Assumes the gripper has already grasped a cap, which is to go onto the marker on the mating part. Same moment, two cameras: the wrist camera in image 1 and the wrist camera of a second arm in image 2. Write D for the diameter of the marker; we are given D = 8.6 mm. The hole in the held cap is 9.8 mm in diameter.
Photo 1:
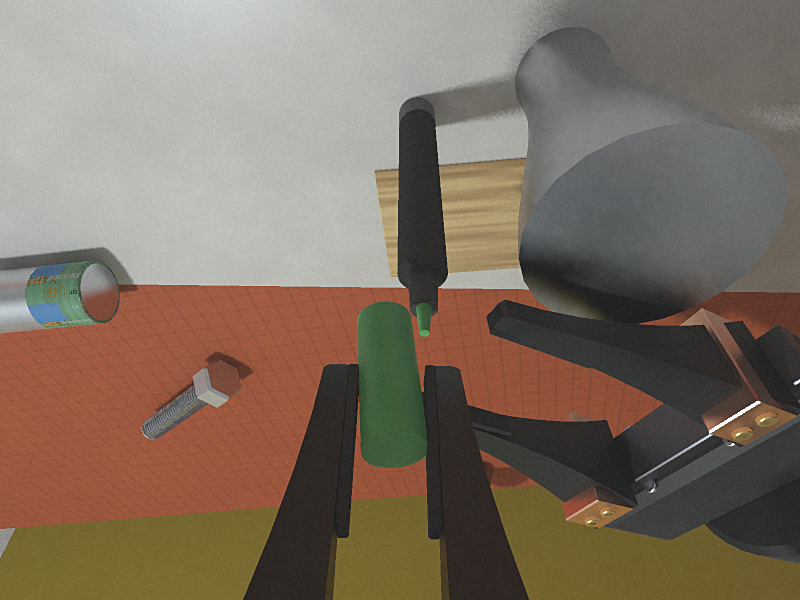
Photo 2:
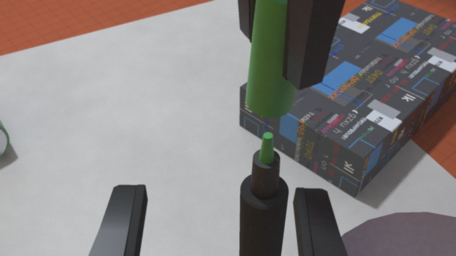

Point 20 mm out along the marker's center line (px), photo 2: (272, 76)
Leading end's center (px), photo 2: (269, 101)
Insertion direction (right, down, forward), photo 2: [0.01, 0.73, 0.69]
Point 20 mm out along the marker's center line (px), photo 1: (427, 397)

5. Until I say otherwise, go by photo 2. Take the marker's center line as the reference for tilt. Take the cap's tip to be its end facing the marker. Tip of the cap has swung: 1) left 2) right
1

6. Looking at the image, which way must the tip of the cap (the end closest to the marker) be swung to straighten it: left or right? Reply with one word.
right
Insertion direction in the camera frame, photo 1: [0.01, -0.70, 0.71]
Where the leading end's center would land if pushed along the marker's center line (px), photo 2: (269, 105)
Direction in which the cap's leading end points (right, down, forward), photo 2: [-0.05, 0.68, 0.73]
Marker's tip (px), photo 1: (424, 333)
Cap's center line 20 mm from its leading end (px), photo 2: (278, 45)
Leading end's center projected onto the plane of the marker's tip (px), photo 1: (384, 315)
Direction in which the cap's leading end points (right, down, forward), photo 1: [-0.08, -0.69, 0.72]
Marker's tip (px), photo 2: (268, 135)
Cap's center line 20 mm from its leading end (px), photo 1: (389, 384)

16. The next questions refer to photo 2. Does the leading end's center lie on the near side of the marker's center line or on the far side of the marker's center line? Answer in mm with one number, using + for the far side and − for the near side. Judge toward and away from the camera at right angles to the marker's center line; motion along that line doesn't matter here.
12.3

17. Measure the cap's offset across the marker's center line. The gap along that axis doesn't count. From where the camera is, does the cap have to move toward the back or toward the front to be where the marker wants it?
front

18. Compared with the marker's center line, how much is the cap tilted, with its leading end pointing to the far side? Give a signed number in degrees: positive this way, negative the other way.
3
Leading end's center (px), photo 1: (384, 320)

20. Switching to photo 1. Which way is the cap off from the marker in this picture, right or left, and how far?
Left, 10.3 mm

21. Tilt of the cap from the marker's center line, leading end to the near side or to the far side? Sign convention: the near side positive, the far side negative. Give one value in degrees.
-1
